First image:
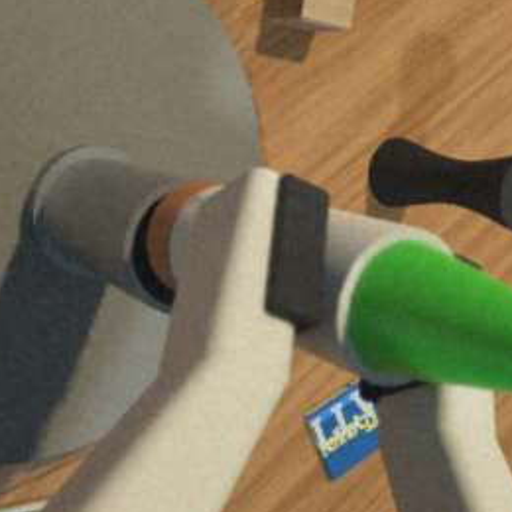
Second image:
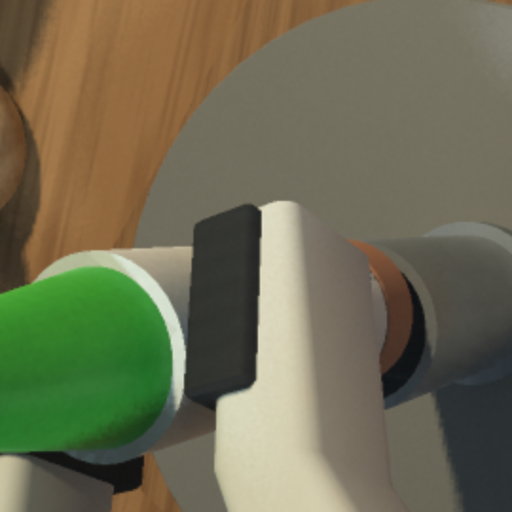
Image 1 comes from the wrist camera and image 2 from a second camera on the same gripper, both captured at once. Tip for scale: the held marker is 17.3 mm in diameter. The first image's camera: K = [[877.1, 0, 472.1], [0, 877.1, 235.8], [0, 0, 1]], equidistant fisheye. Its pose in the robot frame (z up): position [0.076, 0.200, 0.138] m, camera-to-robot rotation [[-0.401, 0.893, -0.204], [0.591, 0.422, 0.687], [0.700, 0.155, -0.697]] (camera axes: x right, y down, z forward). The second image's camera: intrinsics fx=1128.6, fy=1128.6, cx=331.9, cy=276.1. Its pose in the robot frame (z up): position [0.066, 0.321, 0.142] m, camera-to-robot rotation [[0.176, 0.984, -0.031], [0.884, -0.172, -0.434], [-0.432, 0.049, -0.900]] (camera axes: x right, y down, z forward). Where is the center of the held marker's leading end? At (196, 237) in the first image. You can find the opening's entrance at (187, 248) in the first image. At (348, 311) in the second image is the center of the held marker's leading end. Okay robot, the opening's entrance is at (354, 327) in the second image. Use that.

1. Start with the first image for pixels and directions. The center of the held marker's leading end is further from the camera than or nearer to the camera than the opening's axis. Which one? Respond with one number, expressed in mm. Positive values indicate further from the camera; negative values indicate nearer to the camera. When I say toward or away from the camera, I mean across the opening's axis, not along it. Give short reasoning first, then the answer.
The first image: leading end at (196, 237), opening at (187, 248)
The second image: leading end at (348, 311), opening at (354, 327)
Let g be the gap along the axis, d the offset away from the first image's camera, and s the offset downward in the first image
s ≈ -2.0 mm
In the first image it looks 0.7 mm out along the axis: 0.47 g + 0.88 d + 0.01 s = 0.7
In the second image it looks 0.3 mm out along the axis: 0.42 g - 0.9 d - 0.08 s = 0.3
Solving: g = 1.0 mm, d = 0.3 mm
=> 0.3
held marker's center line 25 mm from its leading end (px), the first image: (284, 267)
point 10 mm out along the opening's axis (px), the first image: (217, 259)
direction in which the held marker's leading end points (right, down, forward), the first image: [-0.70, -0.16, 0.70]
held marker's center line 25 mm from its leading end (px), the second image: (242, 330)
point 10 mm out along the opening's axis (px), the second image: (317, 335)
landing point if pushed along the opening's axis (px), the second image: (351, 310)
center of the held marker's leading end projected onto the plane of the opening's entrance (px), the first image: (193, 235)
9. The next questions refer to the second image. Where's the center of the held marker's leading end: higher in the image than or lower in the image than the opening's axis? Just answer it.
higher
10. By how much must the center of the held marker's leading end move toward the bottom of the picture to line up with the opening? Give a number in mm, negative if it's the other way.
2.1
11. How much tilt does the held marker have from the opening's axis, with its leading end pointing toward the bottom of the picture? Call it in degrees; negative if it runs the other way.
0
